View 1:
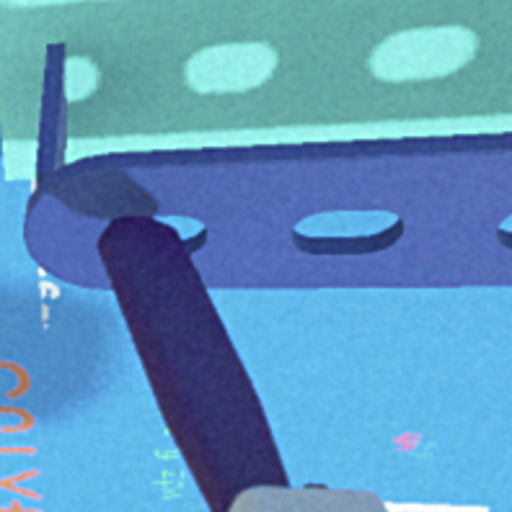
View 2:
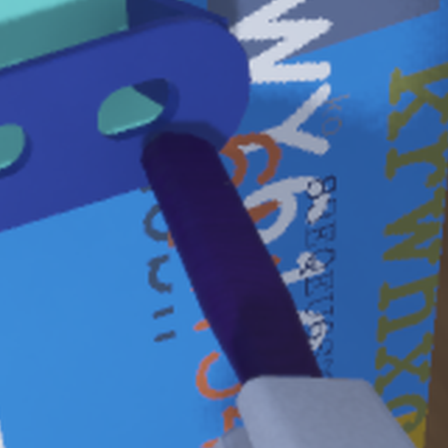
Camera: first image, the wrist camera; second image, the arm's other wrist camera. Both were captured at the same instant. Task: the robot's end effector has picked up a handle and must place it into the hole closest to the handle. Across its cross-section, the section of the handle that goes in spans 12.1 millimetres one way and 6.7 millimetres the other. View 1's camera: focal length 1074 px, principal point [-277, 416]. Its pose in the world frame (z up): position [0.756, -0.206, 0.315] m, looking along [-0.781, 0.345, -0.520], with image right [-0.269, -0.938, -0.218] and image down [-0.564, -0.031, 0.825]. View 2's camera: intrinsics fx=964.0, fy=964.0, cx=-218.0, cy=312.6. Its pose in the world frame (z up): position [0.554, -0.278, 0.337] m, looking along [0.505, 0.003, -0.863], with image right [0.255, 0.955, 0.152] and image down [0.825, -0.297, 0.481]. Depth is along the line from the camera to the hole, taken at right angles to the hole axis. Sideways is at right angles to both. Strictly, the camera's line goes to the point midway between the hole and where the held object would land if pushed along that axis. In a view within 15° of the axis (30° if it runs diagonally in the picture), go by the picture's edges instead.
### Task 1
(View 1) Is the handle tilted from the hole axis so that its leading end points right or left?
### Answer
Left

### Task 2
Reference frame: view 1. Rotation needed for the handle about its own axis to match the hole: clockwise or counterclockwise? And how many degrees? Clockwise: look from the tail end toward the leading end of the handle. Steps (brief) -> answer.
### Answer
Across its leading end, its midline runs from [107, 226] to [155, 227]
Matched to the hole, that would run from [107, 231] to [156, 222]
So it's rolled about 14° clockwise
=> 14° counterclockwise

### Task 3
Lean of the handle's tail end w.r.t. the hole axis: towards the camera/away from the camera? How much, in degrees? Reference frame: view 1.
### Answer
11° towards

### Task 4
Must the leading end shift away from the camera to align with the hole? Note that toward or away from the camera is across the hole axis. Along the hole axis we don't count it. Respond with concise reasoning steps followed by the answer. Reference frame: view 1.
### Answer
View 1: leading end at [131, 227], hole at [156, 238]
View 2: leading end at [171, 142], hole at [138, 109]
Let g be the gap along the axis, d the offset away from view 1's camera, and s the offset to the right in view 1
s ≈ -3.6 mm
In view 1 it looks -1.8 mm out along the axis: 0.73 g + 0.68 d + 0.01 s = -1.8
In view 2 it looks 7.6 mm out along the axis: 0.55 g - 0.61 d - 0.57 s = 7.6
Solving: g = 3.3 mm, d = -6.1 mm
=> Yes
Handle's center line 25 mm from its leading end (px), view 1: [176, 330]
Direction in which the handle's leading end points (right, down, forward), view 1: [0.03, -0.69, 0.73]
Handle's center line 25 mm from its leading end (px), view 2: [214, 235]
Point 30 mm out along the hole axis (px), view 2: [238, 173]
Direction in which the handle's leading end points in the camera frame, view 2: [0.03, -0.69, 0.73]
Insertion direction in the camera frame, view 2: [-0.15, -0.48, 0.86]
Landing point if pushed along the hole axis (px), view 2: [161, 136]
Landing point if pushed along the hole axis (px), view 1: [132, 211]
